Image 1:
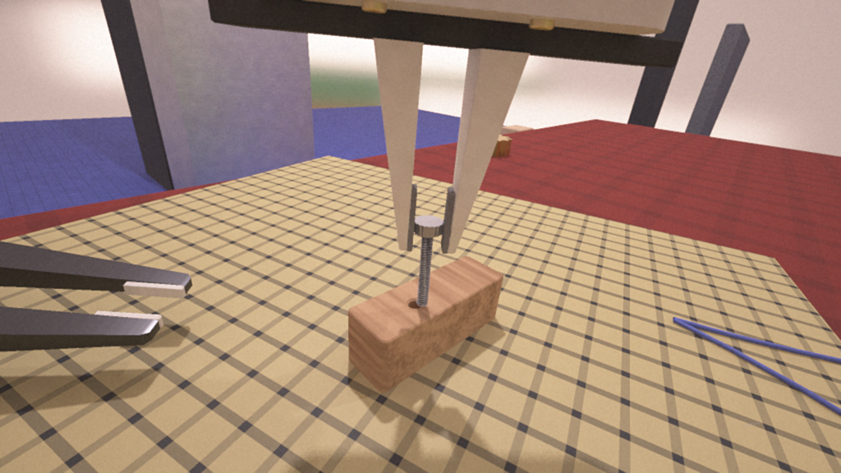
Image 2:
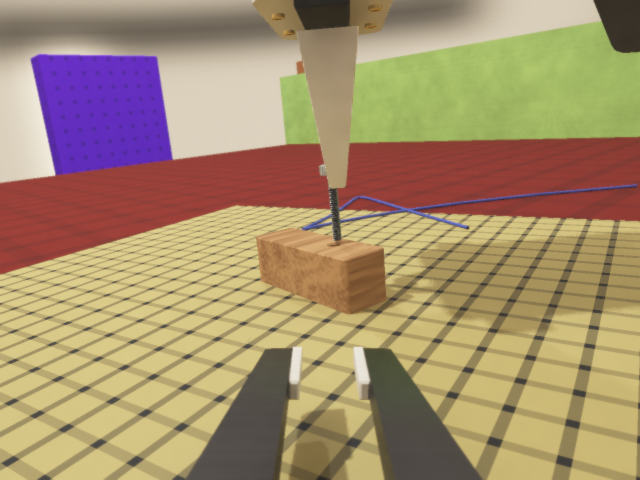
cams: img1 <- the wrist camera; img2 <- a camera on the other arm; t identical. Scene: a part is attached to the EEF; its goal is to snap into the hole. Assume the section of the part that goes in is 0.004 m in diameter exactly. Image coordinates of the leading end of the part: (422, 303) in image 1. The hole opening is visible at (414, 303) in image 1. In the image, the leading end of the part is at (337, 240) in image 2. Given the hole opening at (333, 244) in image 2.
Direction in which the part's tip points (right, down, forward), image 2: [0.10, 0.96, 0.26]
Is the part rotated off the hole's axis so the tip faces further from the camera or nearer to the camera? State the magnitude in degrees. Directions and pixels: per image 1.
1° nearer
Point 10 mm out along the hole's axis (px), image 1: (416, 279)
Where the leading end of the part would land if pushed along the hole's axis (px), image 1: (421, 306)
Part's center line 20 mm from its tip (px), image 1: (426, 254)
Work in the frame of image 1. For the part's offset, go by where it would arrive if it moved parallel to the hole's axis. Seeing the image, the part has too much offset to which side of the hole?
The right
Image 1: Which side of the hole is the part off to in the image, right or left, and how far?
Right, 3 mm
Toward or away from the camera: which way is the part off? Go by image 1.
Toward the camera
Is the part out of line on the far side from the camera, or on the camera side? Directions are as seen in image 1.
On the camera side, 1 mm.
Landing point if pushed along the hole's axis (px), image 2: (337, 242)
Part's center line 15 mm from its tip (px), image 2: (334, 205)
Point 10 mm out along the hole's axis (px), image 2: (332, 221)
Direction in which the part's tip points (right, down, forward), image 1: [-0.06, 0.90, 0.43]
